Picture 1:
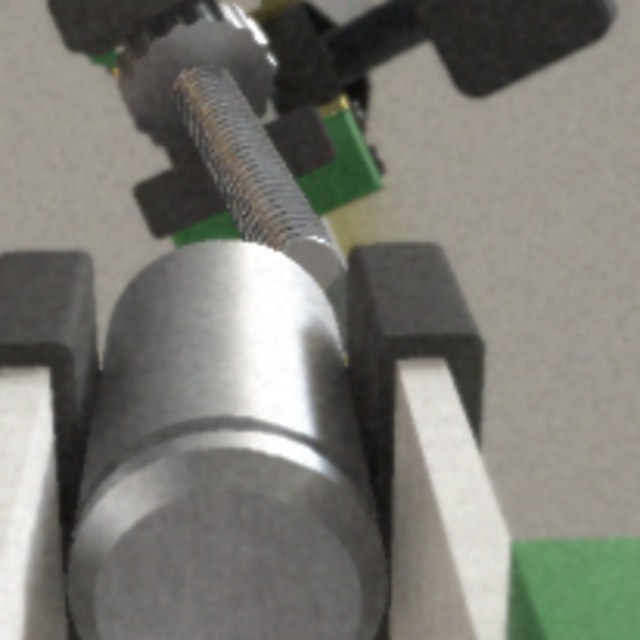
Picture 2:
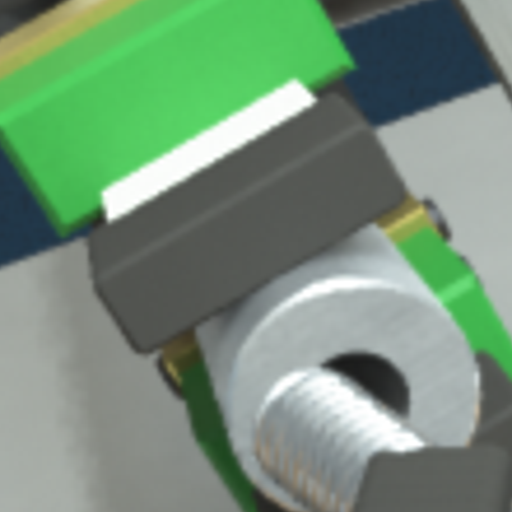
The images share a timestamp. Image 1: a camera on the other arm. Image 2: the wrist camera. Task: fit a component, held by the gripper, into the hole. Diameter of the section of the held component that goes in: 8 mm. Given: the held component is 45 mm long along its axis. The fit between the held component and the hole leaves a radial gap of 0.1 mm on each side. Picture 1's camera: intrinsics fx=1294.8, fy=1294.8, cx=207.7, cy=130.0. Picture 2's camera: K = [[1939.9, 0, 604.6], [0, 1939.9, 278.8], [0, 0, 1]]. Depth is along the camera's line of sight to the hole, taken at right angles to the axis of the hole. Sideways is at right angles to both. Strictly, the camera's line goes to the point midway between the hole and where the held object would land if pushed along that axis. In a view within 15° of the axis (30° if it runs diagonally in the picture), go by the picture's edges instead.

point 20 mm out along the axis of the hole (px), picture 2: [405, 496]
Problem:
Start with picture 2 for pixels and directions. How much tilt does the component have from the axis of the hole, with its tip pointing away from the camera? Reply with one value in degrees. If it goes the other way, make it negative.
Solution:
-14
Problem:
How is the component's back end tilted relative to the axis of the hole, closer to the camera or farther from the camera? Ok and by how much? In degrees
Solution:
14 deg farther
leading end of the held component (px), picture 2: [304, 424]
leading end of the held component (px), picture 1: [303, 272]
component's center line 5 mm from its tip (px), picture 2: [342, 455]
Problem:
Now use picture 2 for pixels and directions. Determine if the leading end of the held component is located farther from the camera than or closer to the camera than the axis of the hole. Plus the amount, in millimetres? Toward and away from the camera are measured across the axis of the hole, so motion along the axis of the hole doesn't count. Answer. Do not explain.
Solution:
7.9 mm closer
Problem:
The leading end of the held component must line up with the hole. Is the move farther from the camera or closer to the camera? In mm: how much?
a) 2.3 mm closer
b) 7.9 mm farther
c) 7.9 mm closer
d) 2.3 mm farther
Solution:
b
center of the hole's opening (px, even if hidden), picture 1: [222, 345]
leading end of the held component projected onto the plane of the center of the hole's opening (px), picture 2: [265, 335]
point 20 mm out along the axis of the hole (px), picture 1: [220, 250]
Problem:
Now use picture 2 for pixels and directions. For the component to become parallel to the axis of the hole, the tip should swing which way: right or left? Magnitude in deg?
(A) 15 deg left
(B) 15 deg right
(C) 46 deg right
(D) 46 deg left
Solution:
B
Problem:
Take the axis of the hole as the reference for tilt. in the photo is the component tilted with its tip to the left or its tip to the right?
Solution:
left
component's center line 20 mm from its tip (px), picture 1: [244, 165]
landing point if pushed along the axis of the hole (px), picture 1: [321, 376]
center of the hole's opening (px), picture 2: [356, 404]
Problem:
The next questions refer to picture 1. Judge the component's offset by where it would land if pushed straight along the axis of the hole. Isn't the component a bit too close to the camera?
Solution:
No
